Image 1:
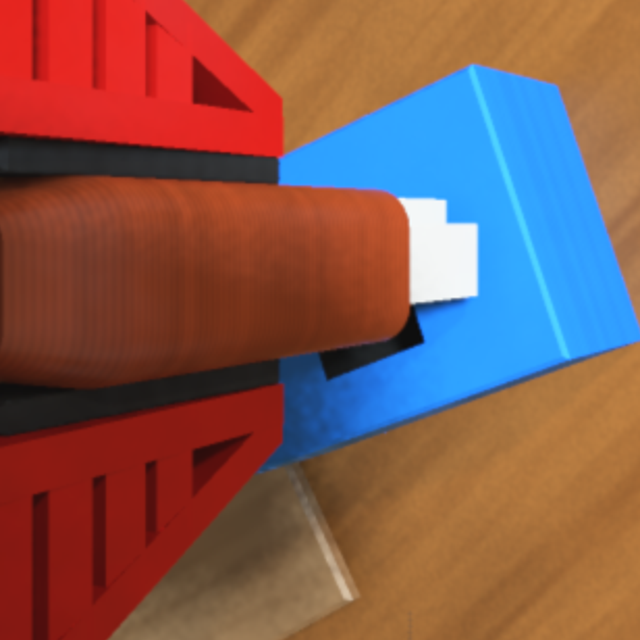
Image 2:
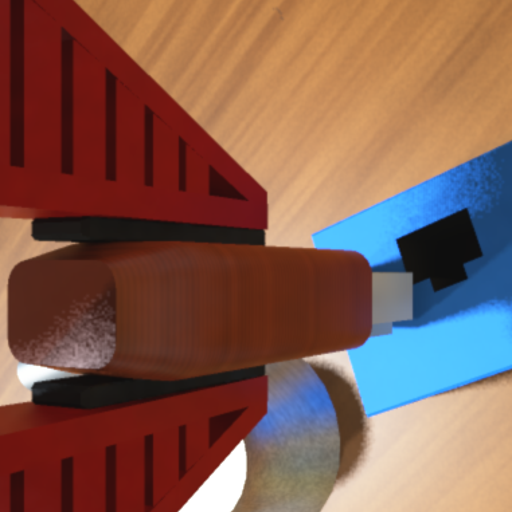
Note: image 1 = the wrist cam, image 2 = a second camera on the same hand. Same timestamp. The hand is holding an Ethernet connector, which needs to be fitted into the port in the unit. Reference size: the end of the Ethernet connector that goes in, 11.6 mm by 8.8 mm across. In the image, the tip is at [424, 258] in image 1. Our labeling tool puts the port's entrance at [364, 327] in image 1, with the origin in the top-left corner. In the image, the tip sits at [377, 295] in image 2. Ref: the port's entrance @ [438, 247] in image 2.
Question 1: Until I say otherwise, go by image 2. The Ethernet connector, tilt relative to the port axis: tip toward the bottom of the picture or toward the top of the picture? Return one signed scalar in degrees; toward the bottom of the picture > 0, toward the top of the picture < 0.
0
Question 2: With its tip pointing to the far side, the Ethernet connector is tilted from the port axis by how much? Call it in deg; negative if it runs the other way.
0
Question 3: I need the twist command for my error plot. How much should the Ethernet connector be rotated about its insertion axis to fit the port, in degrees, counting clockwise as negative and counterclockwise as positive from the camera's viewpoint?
20°
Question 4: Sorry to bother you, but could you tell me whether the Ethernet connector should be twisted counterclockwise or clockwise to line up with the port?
Counterclockwise
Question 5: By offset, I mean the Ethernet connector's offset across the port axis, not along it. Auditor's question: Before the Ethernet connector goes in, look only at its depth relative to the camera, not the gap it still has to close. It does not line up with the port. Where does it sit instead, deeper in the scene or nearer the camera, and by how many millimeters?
Deeper in the scene, 8 mm
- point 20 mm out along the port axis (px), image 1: [220, 348]
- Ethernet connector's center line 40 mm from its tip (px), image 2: [151, 308]
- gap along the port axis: 2 mm
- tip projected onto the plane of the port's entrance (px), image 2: [386, 294]
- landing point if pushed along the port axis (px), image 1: [438, 258]
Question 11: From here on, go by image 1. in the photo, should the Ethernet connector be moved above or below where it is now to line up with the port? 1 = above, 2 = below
2
